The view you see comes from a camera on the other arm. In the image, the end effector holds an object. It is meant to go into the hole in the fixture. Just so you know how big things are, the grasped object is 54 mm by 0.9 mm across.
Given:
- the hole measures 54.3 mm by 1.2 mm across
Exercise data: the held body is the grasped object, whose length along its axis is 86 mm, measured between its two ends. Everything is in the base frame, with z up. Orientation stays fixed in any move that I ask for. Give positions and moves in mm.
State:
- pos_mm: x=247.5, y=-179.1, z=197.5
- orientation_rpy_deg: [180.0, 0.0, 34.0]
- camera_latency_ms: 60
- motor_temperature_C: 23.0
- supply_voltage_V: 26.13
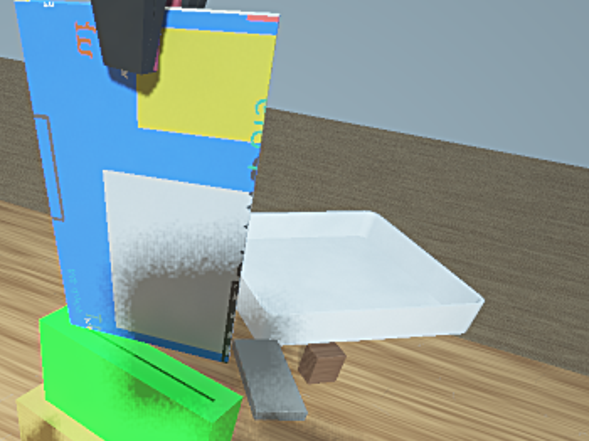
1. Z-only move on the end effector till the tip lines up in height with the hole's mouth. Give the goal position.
x=247.5, y=-179.1, z=193.0
